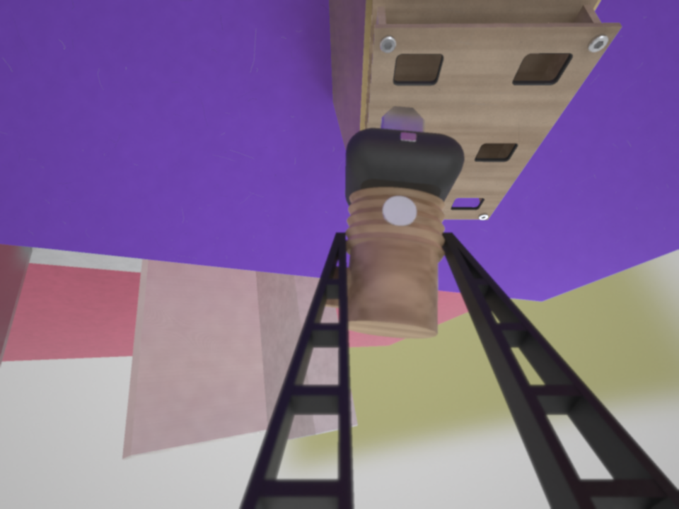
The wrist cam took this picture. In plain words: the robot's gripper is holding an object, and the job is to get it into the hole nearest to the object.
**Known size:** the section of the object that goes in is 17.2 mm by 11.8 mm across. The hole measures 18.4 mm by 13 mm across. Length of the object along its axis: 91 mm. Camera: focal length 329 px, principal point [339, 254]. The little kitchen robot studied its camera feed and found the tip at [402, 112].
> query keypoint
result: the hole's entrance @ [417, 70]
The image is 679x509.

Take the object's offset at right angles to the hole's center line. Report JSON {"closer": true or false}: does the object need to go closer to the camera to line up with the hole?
{"closer": true}

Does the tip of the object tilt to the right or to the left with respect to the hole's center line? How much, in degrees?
Right, 7°

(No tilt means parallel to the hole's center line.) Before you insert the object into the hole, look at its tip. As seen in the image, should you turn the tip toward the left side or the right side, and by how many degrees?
The left side, 7 degrees

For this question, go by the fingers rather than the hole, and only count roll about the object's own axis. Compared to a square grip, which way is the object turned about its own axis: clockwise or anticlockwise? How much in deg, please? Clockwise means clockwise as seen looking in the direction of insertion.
0°

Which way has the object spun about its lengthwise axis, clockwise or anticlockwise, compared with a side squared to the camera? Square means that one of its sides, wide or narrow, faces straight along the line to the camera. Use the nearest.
Clockwise

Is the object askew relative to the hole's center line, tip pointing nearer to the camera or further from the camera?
Nearer

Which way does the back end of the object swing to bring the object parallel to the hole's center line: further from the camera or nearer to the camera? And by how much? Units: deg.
Nearer, 4°

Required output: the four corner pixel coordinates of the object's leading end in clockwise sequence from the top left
[392, 105], [414, 107], [411, 118], [390, 116]

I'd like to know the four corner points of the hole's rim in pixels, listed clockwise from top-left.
[397, 55], [443, 54], [435, 84], [393, 84]

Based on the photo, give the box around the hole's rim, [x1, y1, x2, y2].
[393, 54, 443, 84]

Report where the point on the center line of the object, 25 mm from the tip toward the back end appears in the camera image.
[399, 161]

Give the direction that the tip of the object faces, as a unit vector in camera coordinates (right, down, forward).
[0.12, -0.92, 0.36]

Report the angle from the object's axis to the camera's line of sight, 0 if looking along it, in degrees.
45°

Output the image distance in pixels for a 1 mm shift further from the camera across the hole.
2.2

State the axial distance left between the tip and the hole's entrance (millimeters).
16.1 mm

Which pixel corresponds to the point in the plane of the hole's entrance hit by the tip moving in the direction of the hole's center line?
[399, 87]
